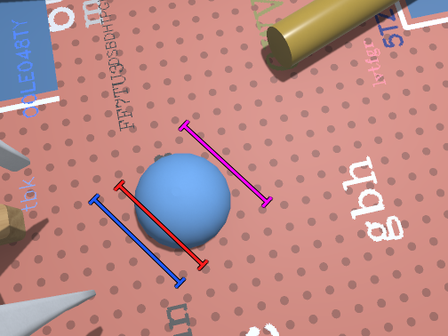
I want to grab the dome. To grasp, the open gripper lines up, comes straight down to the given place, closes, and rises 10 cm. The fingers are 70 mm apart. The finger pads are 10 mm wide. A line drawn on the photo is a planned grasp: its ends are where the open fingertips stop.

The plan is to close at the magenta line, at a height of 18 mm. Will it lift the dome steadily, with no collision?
No.
